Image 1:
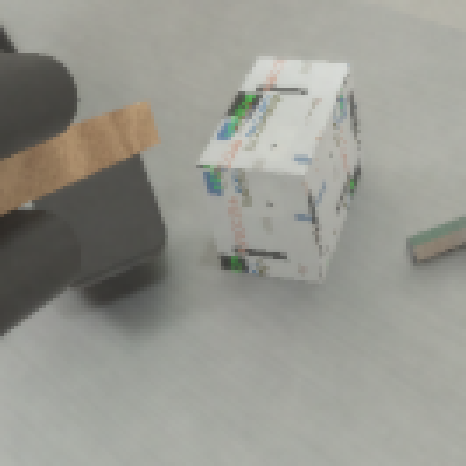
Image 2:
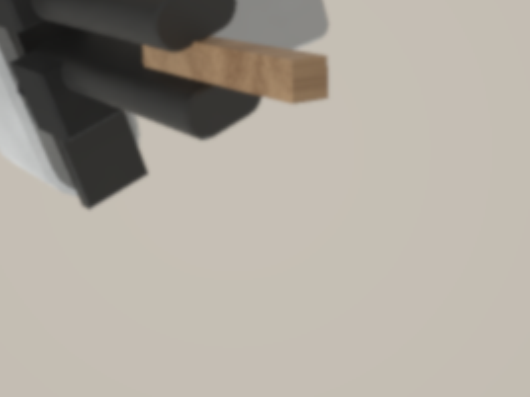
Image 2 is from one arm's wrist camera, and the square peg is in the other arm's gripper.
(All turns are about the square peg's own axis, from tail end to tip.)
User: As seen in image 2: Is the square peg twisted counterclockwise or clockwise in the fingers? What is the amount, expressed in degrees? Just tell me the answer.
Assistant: Clockwise, 19 deg
